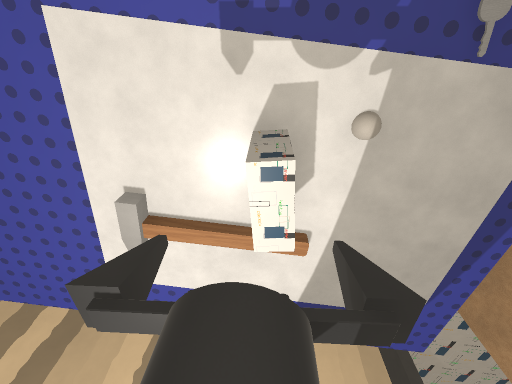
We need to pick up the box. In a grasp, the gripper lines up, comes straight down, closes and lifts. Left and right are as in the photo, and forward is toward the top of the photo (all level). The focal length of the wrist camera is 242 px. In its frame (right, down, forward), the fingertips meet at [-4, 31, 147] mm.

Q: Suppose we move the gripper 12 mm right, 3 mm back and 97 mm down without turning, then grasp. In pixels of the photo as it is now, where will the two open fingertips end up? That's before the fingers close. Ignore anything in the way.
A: [217, 177] and [322, 179]

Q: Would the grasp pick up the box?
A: Yes.

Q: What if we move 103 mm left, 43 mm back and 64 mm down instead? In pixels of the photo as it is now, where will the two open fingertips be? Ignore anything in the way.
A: [93, 228] and [198, 231]

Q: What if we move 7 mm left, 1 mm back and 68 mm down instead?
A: [189, 188] and [306, 191]
